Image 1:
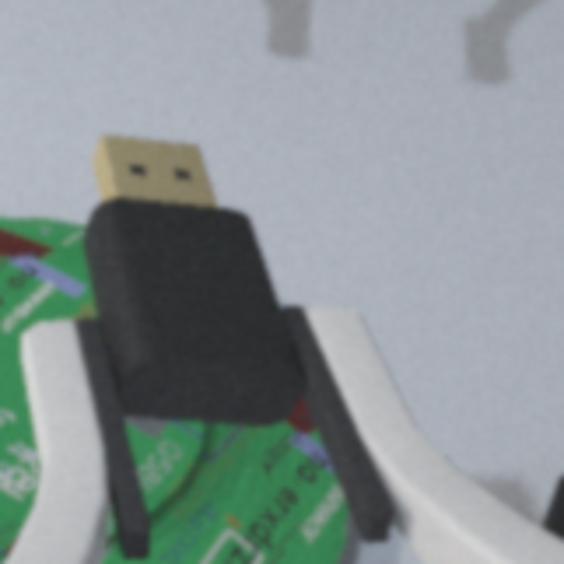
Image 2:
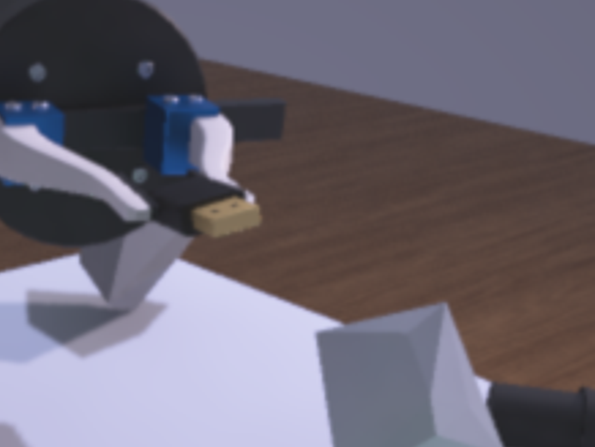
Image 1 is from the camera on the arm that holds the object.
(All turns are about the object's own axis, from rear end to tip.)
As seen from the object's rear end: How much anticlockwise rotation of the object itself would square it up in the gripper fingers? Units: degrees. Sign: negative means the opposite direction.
12
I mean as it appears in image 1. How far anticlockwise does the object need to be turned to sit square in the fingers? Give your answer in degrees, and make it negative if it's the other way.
12
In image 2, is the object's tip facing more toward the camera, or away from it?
Toward
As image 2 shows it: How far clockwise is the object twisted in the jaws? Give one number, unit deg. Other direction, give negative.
-12
